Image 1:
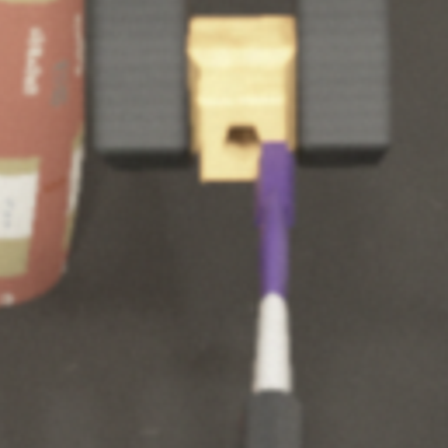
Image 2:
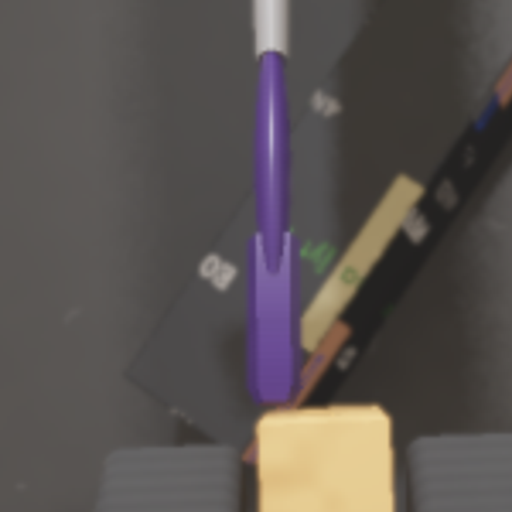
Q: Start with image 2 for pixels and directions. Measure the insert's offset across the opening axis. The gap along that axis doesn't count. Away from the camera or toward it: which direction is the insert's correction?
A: Toward the camera.
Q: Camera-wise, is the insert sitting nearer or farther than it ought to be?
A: farther
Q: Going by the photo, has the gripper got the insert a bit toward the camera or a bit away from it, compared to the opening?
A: A bit away from the camera, 1 mm.
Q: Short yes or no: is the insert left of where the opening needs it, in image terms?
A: Yes
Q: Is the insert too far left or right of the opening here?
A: left
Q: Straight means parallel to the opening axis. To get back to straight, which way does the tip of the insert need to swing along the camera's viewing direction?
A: Away from the camera
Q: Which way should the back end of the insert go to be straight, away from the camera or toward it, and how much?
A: Toward the camera, 10.7 degrees.
